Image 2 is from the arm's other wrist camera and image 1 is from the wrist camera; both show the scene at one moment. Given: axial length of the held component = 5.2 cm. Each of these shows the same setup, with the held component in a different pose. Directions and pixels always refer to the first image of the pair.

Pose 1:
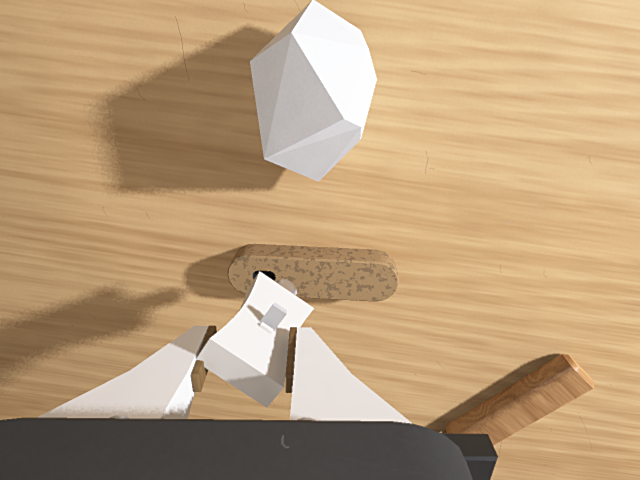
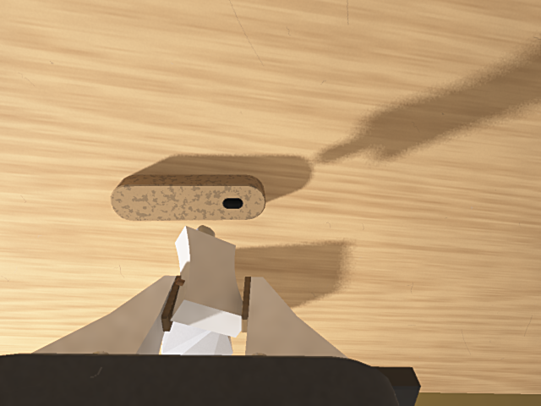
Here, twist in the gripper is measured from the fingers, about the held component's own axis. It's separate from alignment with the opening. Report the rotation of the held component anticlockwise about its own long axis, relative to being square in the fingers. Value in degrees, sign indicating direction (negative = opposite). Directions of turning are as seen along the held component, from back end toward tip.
-32

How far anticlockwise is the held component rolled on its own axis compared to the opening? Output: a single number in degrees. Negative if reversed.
-31

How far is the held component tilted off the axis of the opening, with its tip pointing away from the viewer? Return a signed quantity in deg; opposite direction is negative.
+1

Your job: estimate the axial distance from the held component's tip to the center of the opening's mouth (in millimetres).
14.5 mm

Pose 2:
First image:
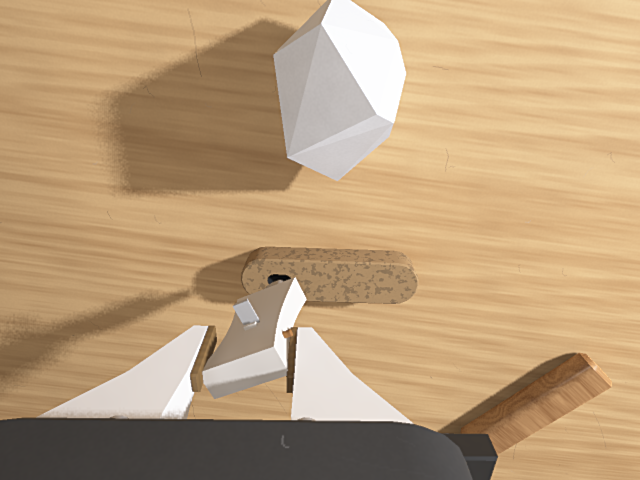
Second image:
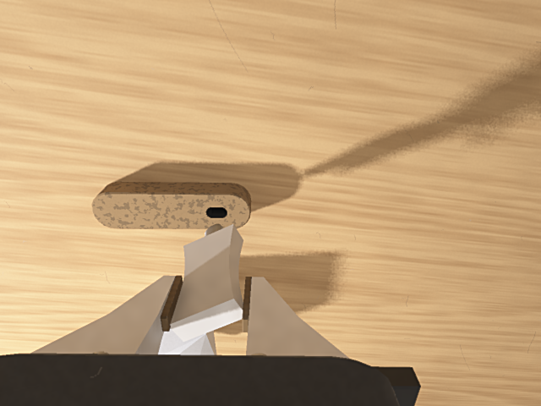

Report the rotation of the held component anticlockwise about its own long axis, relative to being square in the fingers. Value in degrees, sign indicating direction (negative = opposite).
+26

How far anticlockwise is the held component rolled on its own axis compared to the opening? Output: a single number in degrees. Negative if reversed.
+26

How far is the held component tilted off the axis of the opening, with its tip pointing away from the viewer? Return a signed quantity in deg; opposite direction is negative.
+3

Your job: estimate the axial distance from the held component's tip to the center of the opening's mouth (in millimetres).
8.5 mm

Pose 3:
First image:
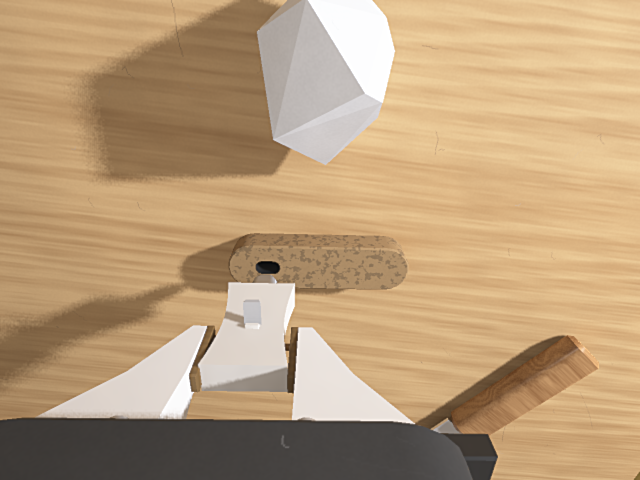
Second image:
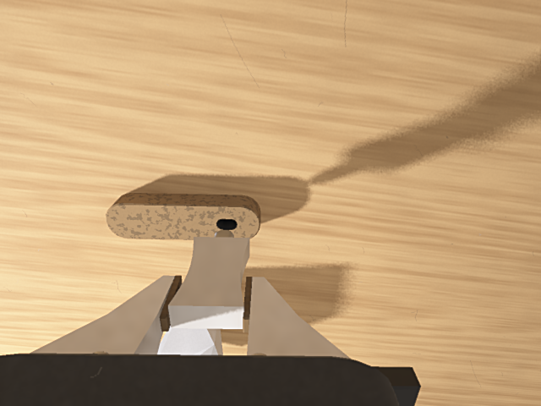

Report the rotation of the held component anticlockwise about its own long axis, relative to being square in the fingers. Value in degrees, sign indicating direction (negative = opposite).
0

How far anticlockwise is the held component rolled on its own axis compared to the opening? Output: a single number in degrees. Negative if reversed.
0

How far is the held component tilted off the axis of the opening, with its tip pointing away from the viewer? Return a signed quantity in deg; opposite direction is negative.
0

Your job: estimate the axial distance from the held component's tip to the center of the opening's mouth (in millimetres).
8.1 mm

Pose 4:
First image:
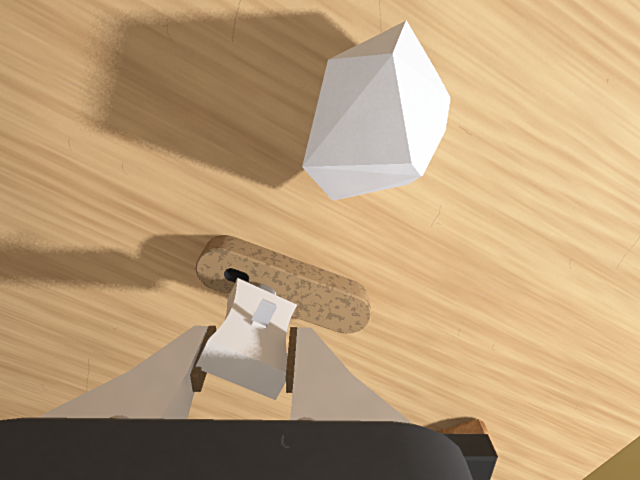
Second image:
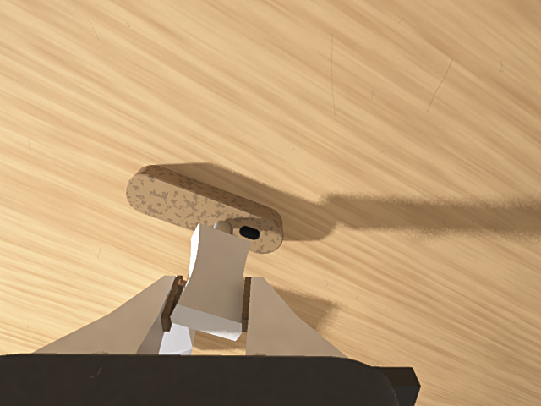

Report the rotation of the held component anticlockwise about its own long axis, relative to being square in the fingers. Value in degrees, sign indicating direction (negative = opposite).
-25

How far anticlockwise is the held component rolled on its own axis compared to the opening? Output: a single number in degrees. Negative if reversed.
-4

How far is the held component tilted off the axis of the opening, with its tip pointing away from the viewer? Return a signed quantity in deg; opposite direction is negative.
+8

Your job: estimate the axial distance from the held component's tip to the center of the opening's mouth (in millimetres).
1.1 mm
